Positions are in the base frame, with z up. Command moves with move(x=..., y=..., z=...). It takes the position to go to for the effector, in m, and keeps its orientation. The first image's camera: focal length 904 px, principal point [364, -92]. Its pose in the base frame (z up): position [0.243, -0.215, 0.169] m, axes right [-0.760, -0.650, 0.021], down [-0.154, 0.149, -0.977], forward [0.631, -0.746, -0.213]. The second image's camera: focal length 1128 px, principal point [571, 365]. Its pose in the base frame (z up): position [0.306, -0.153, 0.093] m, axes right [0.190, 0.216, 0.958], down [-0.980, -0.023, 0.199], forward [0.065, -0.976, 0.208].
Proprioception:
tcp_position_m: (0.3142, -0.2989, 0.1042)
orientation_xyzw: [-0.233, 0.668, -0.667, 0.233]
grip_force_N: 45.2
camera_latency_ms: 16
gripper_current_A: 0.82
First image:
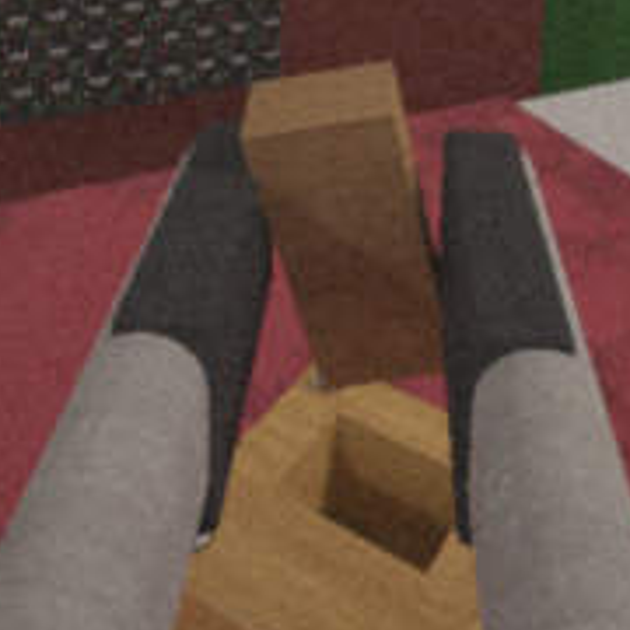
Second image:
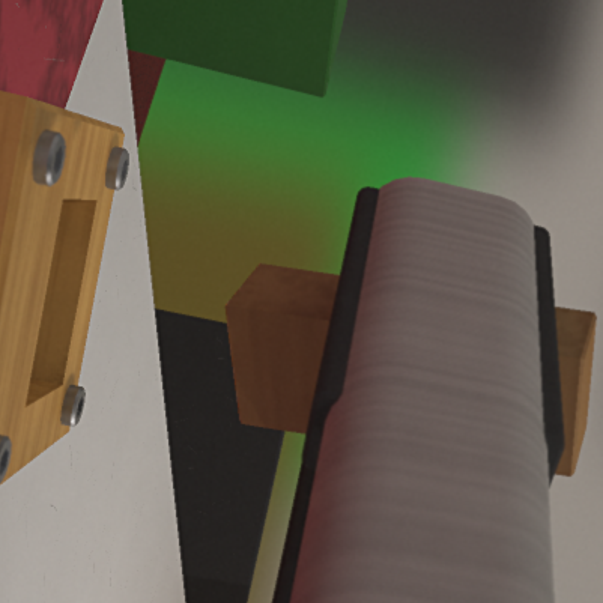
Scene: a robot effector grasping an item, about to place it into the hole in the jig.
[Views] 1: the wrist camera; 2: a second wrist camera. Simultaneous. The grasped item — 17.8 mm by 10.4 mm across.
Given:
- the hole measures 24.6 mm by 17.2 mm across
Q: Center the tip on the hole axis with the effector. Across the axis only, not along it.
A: move(x=0.3152, y=-0.2983, z=0.1042)
